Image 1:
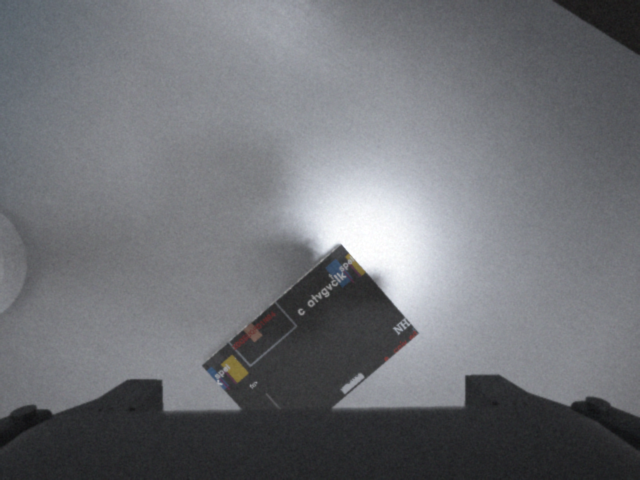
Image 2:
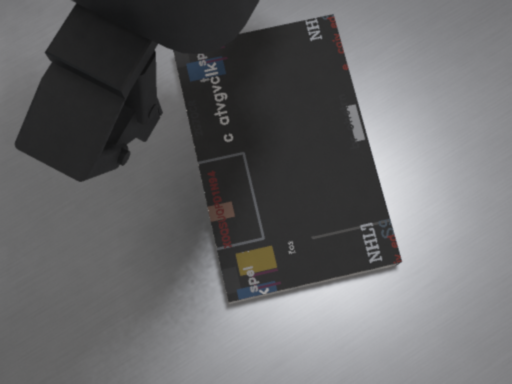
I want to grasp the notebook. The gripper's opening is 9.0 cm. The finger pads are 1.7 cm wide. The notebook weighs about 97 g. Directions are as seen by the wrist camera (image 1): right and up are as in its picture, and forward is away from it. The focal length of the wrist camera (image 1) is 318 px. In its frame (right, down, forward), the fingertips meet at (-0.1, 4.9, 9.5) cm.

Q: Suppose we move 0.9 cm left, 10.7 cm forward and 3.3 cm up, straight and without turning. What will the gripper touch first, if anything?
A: Nothing
